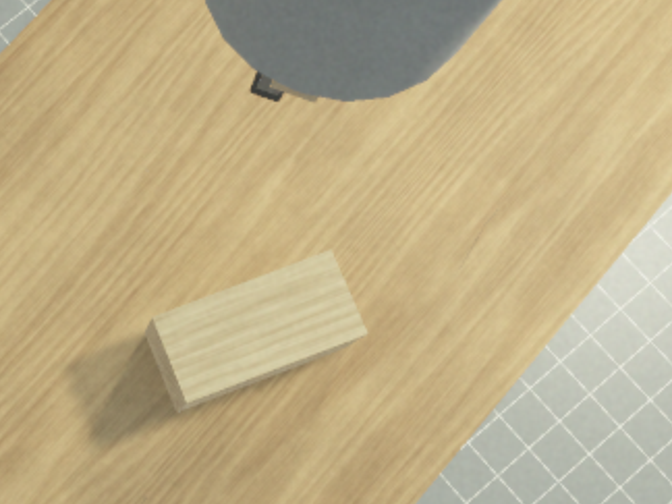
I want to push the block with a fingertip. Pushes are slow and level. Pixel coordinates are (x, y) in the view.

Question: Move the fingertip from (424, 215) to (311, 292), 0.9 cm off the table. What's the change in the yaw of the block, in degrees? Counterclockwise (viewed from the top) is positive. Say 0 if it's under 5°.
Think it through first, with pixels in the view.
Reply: In the view, it goes mostly left.
The center of mass is at (252, 333). Projected to the push's height, it's at (248, 336).
The push's line passes through the center of mass.
Pushing left, through the center of mass, slides it with almost no turn.
Answer: 0
